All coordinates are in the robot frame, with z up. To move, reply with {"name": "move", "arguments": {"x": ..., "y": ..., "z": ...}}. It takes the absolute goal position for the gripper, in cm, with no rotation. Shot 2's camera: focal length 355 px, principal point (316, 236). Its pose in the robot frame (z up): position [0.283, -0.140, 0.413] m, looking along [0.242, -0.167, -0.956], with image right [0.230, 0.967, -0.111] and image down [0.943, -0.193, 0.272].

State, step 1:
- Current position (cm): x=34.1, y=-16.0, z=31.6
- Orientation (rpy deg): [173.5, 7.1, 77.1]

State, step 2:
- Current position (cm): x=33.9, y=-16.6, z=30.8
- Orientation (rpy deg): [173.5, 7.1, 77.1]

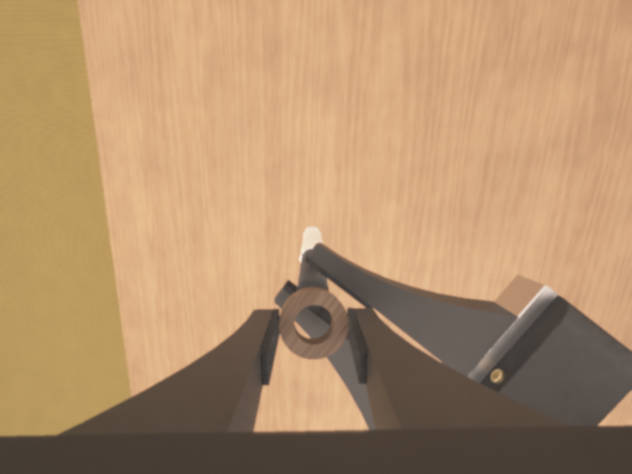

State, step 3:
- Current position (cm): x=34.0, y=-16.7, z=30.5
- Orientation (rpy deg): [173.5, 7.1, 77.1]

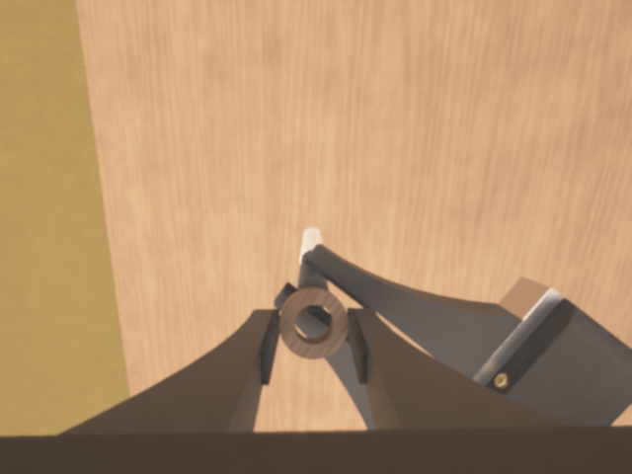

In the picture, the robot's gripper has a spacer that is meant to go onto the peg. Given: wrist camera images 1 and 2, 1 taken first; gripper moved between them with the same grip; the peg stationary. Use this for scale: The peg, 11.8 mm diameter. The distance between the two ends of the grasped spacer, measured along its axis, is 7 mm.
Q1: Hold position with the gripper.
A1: {"name": "move", "arguments": {"x": 34.0, "y": -16.7, "z": 30.5}}
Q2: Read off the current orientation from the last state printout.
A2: [173.5, 7.1, 77.1]
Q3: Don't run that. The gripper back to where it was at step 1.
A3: {"name": "move", "arguments": {"x": 34.1, "y": -16.0, "z": 31.6}}
